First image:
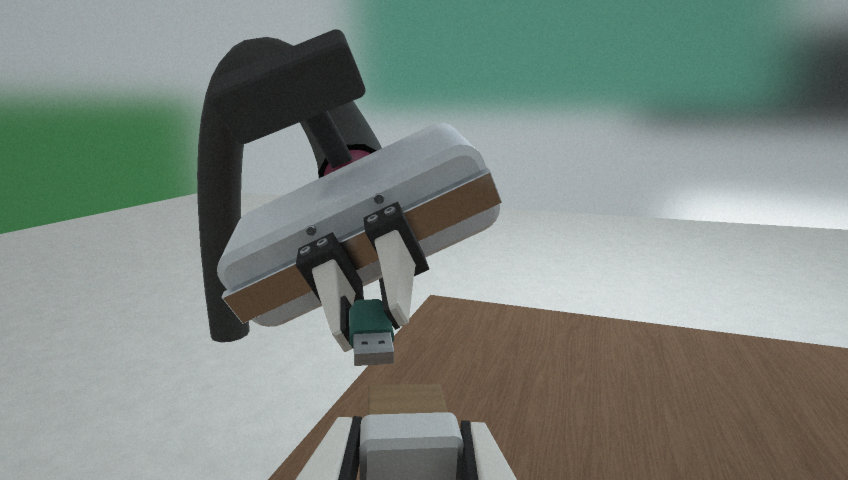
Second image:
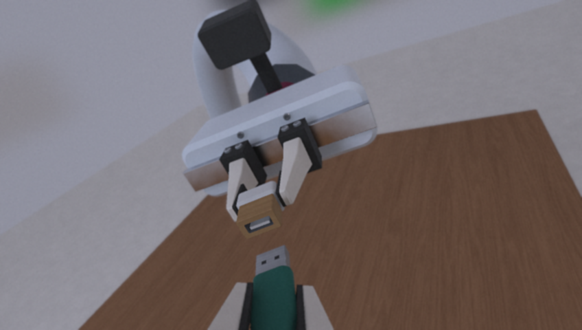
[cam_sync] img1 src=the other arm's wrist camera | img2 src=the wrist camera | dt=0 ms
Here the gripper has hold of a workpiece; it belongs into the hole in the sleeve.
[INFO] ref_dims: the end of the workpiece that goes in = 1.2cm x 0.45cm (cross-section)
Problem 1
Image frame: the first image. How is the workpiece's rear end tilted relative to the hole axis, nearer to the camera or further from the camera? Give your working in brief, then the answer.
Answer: Tip at (374, 358)
30 mm back along its center line: (369, 314)
If it were straight, that would be at (373, 317)
The difference has a component of 3.3 px nearer to the camera
At about 2.55 px/mm, that's 3.3 / 2.55 = 1.3 mm
Its rear end leans asin(1.3 / 30) = 2° that way, so its tip points further from the camera
Answer: Nearer
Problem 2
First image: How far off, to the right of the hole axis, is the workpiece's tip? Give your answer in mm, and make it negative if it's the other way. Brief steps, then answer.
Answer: Tip at (374, 358), hole at (404, 402)
Gap along the axis ≈ 22.6 mm
Pushed straight in, it lands at (374, 403)
Its miss has a component of 29.3 px to the left
Scale that way ≈ 3.96 px/mm
Offset = 29.3 / 3.96 = 7.4 mm
Answer: -7.4
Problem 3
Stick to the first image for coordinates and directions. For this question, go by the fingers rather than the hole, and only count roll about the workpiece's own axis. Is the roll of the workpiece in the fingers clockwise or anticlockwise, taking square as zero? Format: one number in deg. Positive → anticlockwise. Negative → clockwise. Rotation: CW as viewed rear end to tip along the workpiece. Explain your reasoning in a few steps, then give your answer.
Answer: Across its tip, its midline runs from (354, 360) to (394, 357)
Square in the fingers, that would run from (356, 367) to (392, 349)
So it's rolled about 26° anticlockwise
Answer: 26
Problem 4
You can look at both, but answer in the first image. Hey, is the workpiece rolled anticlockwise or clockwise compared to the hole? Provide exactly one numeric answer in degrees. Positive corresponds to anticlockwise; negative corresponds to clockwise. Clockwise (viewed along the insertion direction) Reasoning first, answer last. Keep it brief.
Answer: Across its tip, its midline runs from (354, 360) to (394, 357)
Matched to the hole, that would run from (354, 359) to (394, 357)
So it's rolled about 1° clockwise
Answer: -1
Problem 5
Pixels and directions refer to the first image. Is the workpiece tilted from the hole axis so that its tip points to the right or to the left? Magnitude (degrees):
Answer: Right, 3°
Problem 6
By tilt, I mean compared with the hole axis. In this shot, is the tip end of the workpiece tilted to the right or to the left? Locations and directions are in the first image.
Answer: It's tilted to the right.
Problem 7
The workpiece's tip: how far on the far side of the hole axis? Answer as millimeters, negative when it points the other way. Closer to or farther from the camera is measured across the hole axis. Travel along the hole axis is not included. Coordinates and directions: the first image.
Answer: -0.5
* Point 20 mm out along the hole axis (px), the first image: (399, 362)
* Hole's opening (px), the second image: (258, 224)
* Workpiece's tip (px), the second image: (272, 254)
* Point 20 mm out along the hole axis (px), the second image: (255, 255)
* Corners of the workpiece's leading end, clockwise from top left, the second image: (256, 255), (284, 244), (289, 253), (261, 263)
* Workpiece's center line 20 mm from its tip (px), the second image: (273, 293)
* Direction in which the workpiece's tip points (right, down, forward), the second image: [-0.06, -0.39, 0.92]
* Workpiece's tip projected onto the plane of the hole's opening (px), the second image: (273, 219)
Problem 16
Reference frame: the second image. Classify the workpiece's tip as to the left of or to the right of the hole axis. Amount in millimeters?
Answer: Right, 6.6 mm
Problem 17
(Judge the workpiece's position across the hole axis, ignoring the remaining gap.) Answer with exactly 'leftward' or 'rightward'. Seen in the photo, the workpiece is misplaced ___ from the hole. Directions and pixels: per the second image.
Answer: rightward
